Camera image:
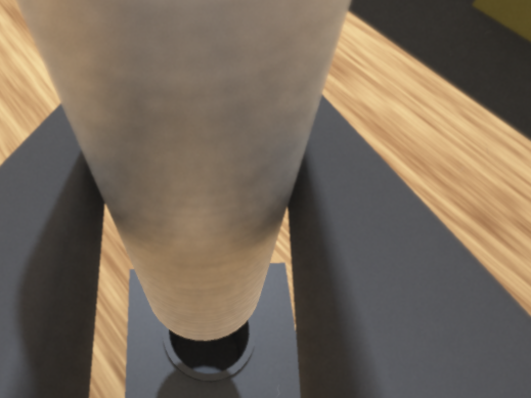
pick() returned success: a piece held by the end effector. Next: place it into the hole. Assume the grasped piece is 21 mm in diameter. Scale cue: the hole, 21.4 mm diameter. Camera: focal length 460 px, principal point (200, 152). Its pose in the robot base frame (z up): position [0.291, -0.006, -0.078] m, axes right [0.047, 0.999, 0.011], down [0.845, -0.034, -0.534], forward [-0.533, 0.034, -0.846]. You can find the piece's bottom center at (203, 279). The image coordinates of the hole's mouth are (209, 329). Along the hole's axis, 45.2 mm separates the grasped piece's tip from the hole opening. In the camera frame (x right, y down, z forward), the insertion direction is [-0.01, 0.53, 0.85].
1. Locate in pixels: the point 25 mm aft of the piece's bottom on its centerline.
(200, 222)
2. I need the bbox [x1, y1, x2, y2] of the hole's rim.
[169, 288, 249, 373]
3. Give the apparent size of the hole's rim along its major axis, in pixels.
85 px
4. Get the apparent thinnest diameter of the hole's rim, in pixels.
80 px
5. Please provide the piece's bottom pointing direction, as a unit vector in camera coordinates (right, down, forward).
[0.02, 0.54, 0.84]
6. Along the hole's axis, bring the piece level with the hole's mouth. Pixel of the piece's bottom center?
(200, 330)
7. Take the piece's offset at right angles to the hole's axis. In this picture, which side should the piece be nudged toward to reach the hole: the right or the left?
It should be nudged toward the right.
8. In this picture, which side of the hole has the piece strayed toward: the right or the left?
It has strayed toward the left.
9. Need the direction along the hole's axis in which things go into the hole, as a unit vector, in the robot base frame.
[0.00, 0.00, -1.00]
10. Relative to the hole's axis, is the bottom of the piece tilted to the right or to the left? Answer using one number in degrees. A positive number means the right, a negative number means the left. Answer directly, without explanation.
2
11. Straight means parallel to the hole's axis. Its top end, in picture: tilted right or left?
left
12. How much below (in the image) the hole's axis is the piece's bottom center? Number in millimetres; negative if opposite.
0.4
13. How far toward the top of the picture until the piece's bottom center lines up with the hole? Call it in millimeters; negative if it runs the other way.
0.4
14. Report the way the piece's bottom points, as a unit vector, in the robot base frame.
[0.01, 0.03, -1.00]
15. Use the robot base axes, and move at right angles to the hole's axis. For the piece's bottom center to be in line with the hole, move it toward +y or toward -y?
+y
